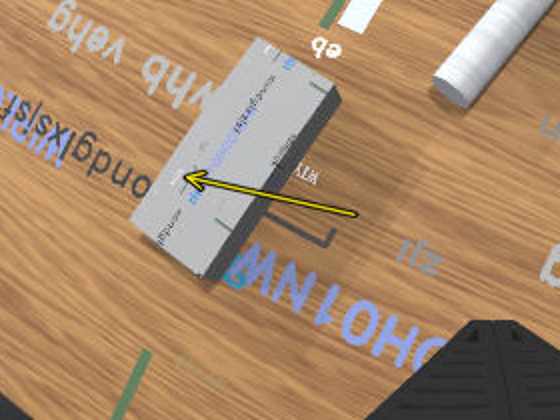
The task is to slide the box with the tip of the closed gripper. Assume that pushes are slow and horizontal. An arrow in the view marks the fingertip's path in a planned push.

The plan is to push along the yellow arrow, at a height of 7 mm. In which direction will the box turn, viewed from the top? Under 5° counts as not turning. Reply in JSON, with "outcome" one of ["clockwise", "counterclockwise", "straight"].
{"outcome": "clockwise"}
